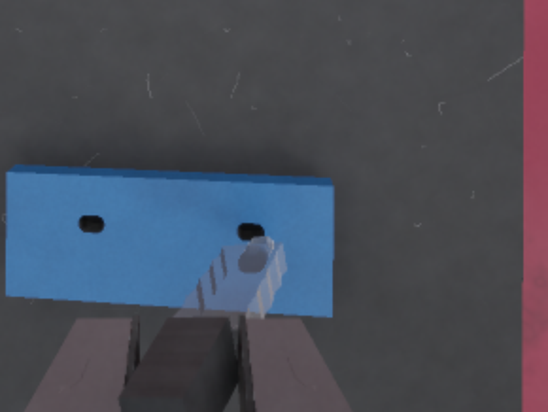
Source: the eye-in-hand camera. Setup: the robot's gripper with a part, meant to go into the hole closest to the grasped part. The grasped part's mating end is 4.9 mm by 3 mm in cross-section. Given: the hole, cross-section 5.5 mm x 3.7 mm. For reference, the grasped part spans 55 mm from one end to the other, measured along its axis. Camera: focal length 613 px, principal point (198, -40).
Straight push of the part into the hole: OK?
Not yet. Tilt the part's back end 13 degrees right and 3 degrees farther from the camera, pivoting on its tip. Turn it 12 degrees clockwise, as seen from its back end. Move the part 0.24 cm left and 0.11 cm closer to the camera. Then push it straight in.
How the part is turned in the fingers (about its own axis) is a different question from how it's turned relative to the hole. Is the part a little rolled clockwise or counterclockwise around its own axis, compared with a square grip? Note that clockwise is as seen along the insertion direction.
counterclockwise
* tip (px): (262, 243)
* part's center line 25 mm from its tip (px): (228, 304)
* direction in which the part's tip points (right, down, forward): [0.32, 0.06, 0.95]
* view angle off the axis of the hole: 24 degrees
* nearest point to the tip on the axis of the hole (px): (250, 237)
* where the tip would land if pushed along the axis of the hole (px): (262, 238)
